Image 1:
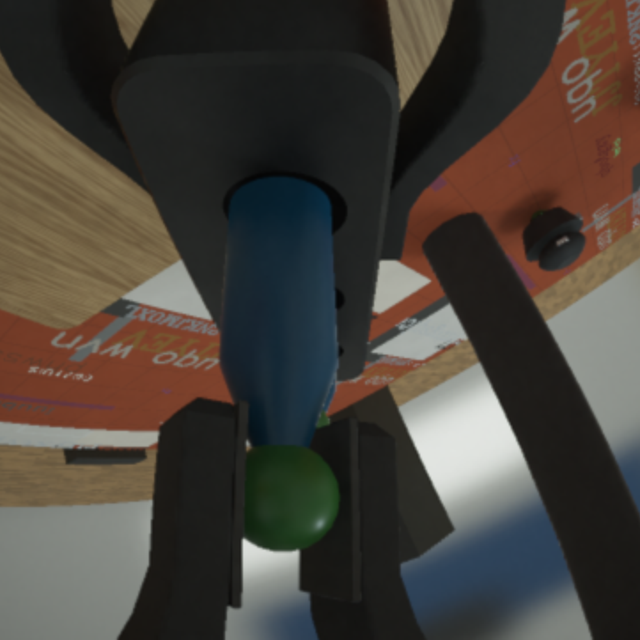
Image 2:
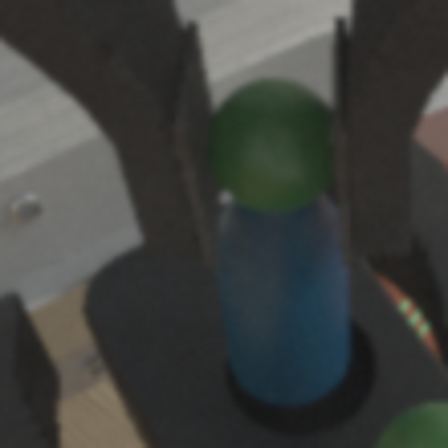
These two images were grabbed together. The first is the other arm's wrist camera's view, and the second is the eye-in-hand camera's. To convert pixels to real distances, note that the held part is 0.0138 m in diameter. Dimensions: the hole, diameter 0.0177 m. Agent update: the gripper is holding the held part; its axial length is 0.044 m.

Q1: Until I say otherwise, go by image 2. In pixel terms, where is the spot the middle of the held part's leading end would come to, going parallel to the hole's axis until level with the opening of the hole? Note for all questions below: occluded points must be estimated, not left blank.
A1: (289, 356)
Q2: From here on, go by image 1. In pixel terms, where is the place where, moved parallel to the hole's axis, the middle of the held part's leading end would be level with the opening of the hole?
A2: (280, 203)
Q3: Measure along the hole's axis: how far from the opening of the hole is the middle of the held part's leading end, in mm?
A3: 0.4 mm
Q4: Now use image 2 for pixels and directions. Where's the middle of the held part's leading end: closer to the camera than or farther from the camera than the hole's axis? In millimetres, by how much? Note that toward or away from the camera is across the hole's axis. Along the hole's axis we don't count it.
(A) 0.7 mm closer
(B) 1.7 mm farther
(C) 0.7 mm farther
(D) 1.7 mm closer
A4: B
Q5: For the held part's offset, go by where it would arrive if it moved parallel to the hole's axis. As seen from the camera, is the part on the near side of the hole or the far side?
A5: far
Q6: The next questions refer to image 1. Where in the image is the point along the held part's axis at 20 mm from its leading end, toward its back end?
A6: (278, 344)
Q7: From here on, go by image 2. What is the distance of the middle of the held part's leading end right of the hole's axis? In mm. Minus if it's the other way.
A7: -1.1
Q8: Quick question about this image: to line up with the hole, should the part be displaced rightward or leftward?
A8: It should be displaced rightward.
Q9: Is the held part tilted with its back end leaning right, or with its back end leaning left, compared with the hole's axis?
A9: right
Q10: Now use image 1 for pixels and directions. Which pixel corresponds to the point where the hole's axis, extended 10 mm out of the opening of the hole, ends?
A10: (280, 274)
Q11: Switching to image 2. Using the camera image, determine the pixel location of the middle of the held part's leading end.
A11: (289, 355)
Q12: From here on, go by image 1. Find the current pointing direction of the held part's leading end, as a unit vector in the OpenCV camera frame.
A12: [-0.06, -0.82, 0.57]
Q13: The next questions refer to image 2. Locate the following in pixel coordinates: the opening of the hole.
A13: (301, 367)
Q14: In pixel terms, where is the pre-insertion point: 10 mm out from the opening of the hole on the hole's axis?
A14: (294, 324)
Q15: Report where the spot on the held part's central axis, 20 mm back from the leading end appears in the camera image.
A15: (281, 257)
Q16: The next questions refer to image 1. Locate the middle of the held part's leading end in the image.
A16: (280, 206)
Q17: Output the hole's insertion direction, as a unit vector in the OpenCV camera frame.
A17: [-0.02, -0.81, 0.58]
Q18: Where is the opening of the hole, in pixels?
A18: (284, 211)
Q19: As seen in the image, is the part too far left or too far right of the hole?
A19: Too far left
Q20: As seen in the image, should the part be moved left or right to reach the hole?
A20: Right
